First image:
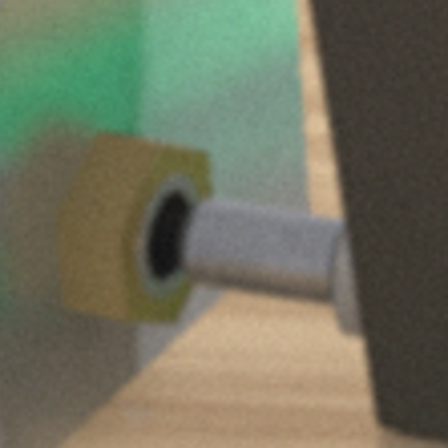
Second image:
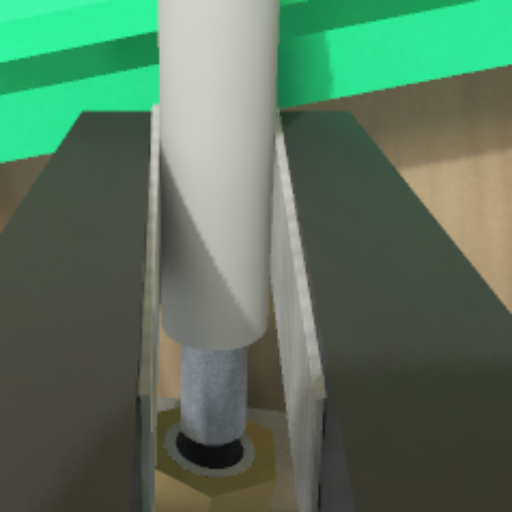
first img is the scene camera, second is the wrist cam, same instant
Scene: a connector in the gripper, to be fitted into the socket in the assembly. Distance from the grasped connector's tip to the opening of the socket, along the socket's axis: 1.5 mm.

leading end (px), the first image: (190, 240)
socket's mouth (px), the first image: (169, 235)
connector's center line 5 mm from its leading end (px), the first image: (265, 252)
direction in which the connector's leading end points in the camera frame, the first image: [-0.93, -0.10, 0.36]
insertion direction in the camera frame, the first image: [-0.86, -0.12, 0.49]
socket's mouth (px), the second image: (209, 446)
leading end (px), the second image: (212, 432)
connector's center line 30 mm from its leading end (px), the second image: (217, 102)
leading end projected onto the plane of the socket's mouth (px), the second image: (210, 446)
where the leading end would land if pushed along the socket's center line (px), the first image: (169, 235)

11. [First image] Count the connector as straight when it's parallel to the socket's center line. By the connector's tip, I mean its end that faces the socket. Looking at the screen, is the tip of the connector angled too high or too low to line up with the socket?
Too low

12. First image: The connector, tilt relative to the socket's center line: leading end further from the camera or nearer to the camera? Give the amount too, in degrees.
nearer, 8 deg

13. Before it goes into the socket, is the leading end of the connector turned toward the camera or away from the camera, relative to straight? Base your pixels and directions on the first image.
toward
